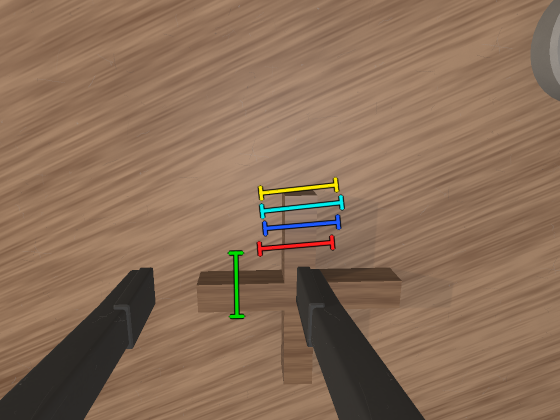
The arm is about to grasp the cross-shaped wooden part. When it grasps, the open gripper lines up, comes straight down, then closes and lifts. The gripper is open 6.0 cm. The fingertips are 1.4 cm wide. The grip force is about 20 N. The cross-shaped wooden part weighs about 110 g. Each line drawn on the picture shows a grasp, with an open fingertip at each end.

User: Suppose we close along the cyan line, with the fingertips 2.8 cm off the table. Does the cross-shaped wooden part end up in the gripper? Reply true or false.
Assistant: false
